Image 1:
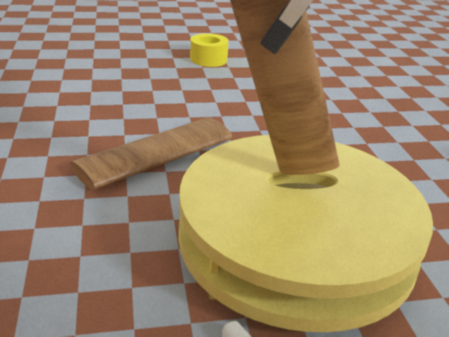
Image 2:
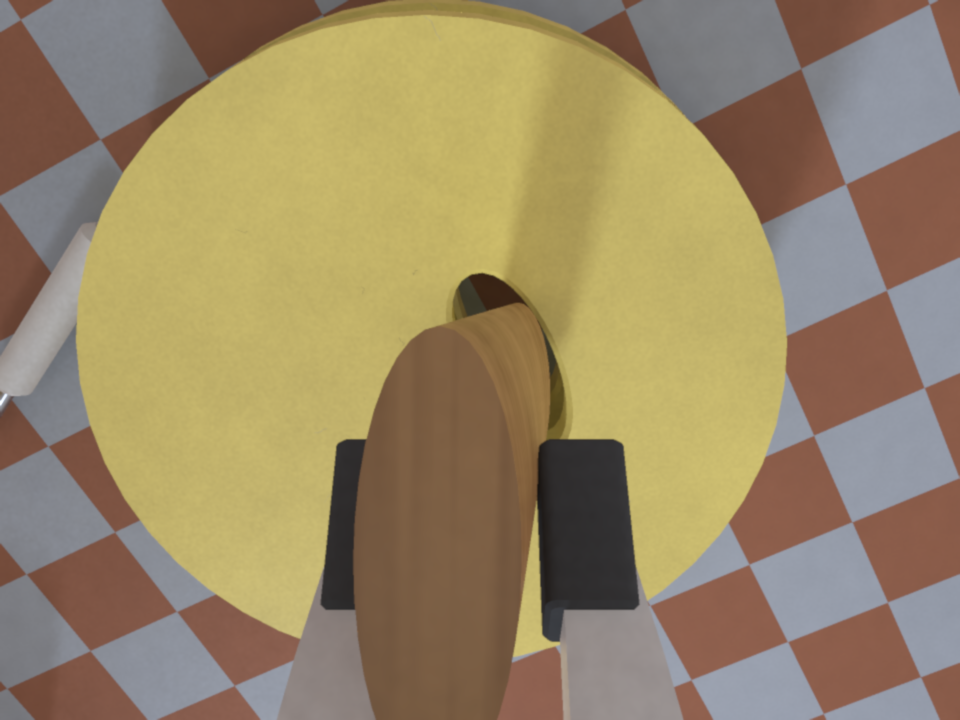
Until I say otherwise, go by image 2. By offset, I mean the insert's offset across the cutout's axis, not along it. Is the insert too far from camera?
Yes

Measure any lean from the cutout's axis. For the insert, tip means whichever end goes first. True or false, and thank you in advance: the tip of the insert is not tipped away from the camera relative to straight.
False

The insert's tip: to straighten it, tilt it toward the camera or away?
Toward, by 20°.

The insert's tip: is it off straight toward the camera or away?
Away, by 20°.

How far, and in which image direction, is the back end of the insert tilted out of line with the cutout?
3° to the left

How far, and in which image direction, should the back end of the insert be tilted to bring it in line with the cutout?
3° to the right

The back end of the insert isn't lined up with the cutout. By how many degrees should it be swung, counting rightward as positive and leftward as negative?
+3°

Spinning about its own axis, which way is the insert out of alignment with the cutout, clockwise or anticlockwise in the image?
It's out clockwise.

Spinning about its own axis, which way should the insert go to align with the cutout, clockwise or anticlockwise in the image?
It should go anticlockwise.

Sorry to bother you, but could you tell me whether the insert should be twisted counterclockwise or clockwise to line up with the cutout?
Counterclockwise

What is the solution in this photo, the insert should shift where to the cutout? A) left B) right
A
